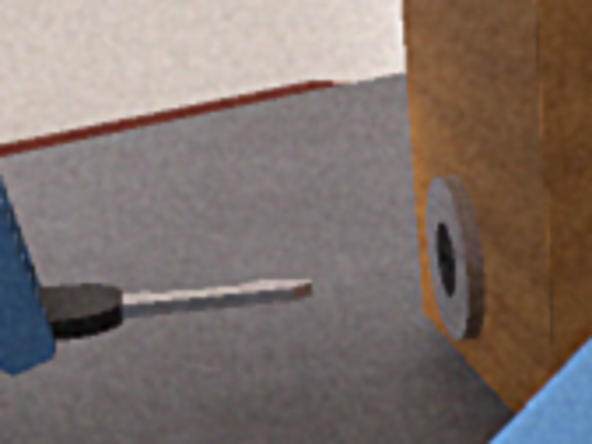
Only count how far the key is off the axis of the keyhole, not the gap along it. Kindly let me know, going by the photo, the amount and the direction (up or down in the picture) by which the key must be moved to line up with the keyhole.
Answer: Up, 1.9 mm

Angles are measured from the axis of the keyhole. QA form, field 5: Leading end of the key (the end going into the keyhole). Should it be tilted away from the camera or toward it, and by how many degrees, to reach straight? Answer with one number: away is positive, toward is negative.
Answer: 6°
